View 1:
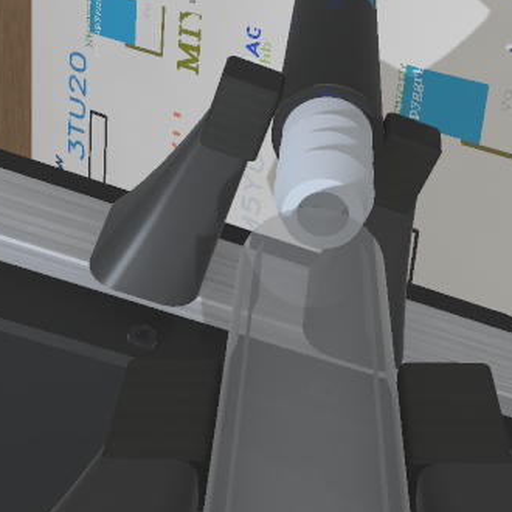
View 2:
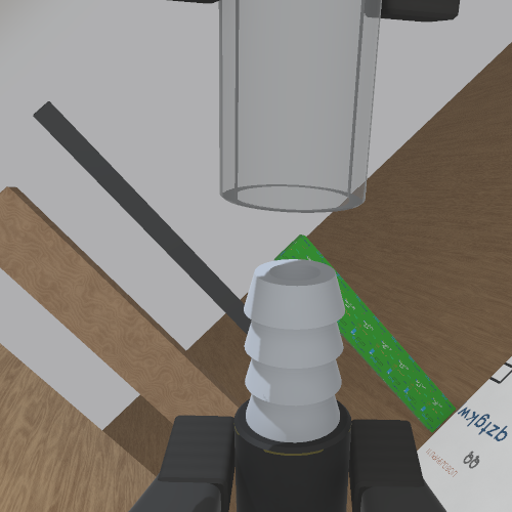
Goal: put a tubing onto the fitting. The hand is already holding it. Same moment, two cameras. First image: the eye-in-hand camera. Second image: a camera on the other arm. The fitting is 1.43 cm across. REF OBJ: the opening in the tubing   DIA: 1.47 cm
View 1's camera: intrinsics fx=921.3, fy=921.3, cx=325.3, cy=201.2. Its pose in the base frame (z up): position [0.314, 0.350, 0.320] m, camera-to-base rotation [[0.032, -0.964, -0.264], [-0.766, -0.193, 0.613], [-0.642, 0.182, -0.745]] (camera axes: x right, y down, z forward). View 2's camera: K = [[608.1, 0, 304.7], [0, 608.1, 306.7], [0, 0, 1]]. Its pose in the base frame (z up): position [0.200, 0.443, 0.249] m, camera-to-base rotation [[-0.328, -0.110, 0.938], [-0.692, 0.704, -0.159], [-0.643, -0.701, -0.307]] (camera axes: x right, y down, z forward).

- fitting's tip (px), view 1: (322, 214)
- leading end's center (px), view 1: (311, 268)
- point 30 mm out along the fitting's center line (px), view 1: (313, 359)
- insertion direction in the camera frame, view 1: [0.03, -0.51, 0.86]
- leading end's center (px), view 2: (292, 197)
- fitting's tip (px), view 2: (295, 271)
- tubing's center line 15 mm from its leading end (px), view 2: (297, 71)
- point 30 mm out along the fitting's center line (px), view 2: (298, 32)
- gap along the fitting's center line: 10.7 mm
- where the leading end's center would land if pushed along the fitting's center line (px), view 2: (291, 276)
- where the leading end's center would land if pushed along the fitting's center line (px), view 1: (314, 224)
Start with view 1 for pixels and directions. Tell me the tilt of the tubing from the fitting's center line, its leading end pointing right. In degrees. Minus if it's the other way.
-2
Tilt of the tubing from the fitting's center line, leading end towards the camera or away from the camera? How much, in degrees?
1° away
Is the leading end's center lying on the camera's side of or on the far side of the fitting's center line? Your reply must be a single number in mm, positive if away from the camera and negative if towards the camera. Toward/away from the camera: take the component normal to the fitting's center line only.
1.6
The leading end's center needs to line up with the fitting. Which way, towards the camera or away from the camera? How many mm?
1.6 mm towards
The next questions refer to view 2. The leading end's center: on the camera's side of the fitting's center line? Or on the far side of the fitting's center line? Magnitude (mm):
1.9 mm to the camera's side
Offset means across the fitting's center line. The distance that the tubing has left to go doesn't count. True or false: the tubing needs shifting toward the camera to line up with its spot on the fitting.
False
